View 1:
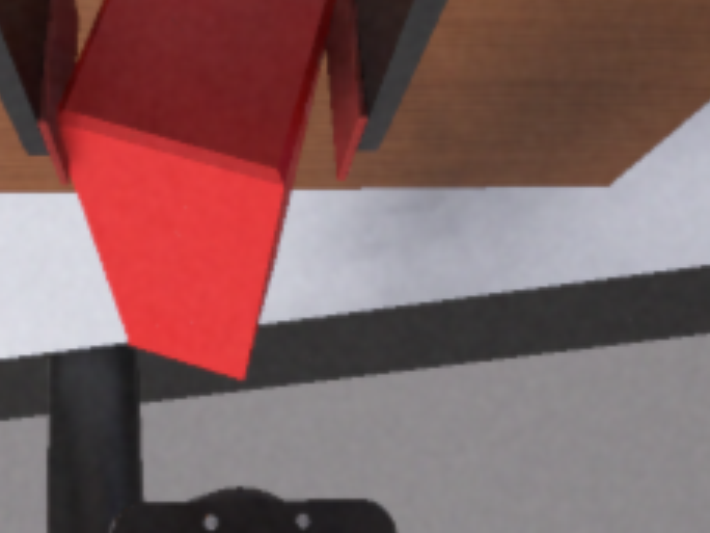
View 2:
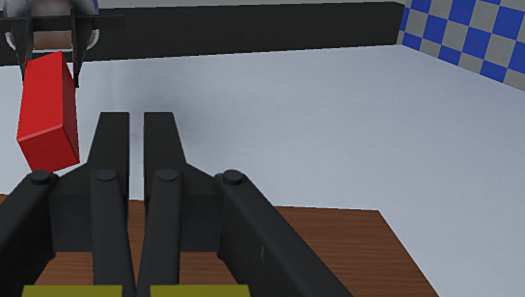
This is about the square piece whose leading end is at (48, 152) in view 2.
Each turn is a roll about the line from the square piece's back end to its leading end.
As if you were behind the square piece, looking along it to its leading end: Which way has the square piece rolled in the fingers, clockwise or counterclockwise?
Clockwise
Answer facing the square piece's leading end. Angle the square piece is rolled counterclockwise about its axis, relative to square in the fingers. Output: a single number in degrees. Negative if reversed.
+18
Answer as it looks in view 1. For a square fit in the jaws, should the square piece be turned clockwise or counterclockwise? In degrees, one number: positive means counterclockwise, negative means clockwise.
+18
